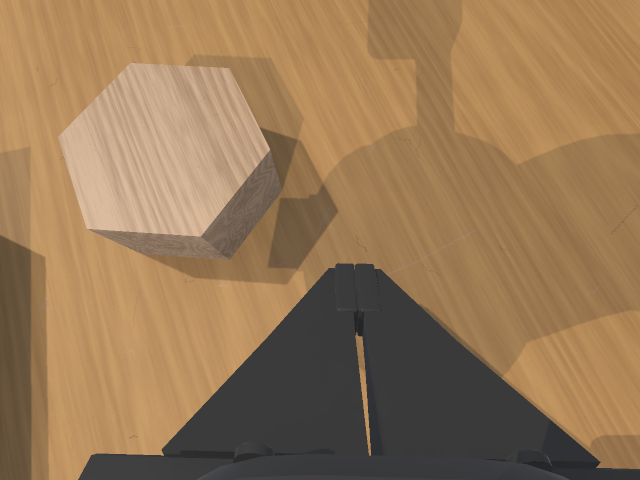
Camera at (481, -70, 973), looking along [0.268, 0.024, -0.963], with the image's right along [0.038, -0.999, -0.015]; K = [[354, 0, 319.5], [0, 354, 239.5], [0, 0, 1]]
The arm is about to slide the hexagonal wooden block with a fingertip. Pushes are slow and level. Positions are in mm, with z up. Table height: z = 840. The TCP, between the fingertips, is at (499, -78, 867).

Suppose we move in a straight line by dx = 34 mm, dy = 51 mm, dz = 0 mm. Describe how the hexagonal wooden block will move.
It slides along with almost no turn.
